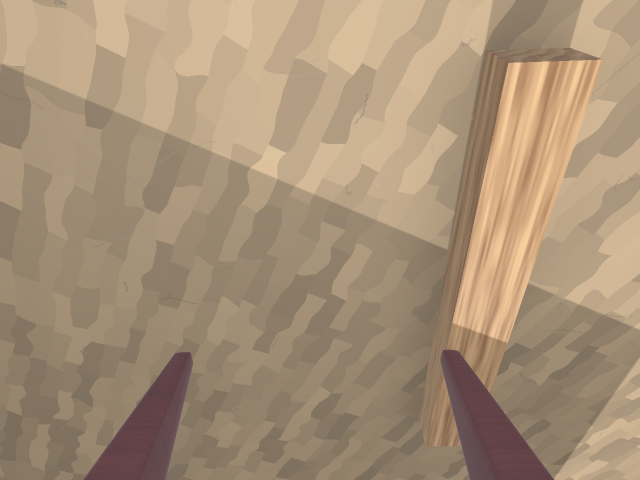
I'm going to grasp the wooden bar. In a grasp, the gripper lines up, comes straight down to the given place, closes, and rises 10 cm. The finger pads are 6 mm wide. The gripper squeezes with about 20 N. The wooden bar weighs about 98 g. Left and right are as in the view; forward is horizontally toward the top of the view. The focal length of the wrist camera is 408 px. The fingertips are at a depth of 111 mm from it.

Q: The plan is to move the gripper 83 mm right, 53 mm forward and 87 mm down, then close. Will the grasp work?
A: Yes.

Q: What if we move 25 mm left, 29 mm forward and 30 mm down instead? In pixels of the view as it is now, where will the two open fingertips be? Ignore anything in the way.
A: [112, 210] and [345, 208]

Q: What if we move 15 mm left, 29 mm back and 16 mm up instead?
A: [143, 471] and [384, 469]
